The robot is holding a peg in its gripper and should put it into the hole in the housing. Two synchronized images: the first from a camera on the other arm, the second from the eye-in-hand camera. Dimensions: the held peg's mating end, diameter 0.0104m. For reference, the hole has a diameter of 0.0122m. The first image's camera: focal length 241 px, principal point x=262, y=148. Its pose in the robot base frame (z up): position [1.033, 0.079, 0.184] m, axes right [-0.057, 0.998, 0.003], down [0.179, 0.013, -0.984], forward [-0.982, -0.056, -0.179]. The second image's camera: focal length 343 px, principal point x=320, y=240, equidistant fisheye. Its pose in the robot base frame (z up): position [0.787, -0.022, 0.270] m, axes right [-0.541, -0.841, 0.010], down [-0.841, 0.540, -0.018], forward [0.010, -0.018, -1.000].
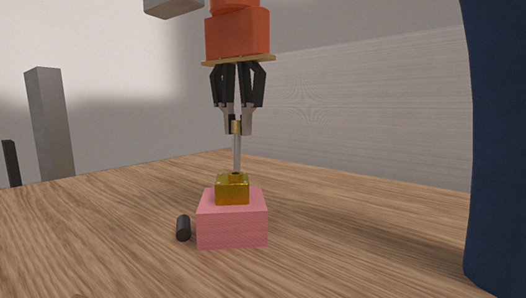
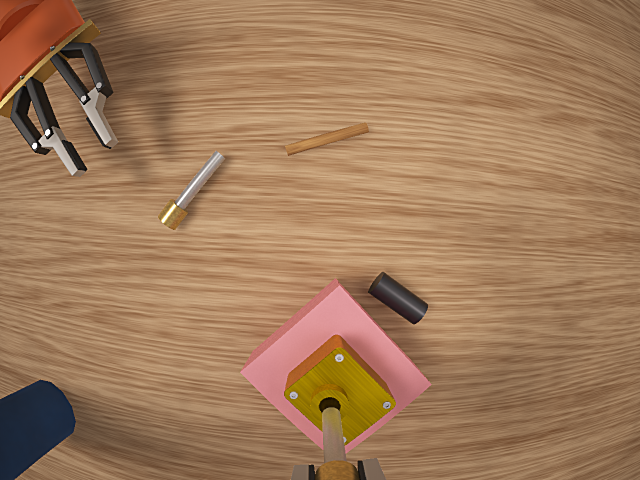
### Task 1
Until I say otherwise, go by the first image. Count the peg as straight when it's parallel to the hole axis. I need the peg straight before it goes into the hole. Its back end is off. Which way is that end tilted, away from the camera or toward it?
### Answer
Away from the camera.

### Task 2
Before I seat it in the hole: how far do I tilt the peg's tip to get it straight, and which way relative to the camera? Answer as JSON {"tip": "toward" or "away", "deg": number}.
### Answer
{"tip": "away", "deg": 3}

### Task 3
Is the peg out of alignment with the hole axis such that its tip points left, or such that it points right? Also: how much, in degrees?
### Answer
Left, 2°

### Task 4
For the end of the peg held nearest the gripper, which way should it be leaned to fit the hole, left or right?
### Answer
left

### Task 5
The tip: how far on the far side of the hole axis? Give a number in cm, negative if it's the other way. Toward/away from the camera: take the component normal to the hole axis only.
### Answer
0.32
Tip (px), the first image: x=236, y=170
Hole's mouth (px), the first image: x=235, y=173
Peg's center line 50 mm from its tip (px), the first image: x=237, y=135
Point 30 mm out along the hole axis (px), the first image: x=235, y=152
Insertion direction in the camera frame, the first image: [0.00, 0.98, 0.18]
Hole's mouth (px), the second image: x=329, y=406
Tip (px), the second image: x=331, y=414
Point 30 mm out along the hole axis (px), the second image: x=331, y=433
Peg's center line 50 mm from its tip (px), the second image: x=336, y=471
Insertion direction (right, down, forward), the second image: [-0.01, 0.02, 1.00]
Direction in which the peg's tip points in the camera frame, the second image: [-0.02, -0.05, 1.00]
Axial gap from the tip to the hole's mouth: 0.34 cm
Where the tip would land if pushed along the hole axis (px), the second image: x=330, y=412
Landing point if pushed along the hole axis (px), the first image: x=236, y=172
